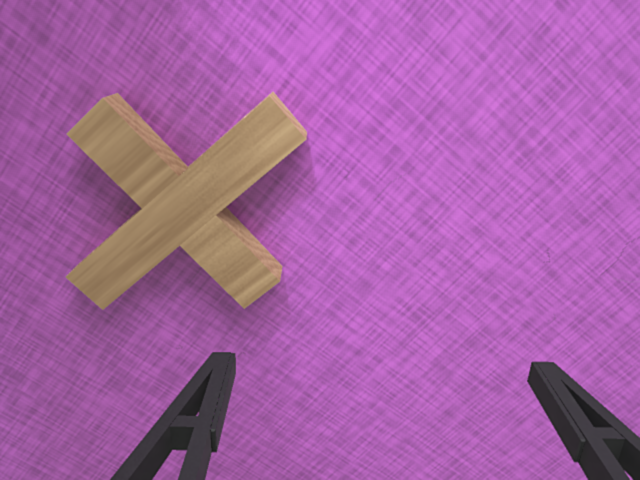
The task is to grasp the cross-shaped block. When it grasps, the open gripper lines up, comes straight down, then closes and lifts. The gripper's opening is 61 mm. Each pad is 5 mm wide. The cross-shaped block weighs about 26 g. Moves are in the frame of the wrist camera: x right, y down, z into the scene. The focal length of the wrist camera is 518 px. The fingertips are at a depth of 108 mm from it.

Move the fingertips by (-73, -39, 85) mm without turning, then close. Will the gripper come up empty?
No.

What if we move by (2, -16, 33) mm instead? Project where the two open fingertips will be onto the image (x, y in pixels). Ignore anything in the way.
(264, 275) and (488, 282)
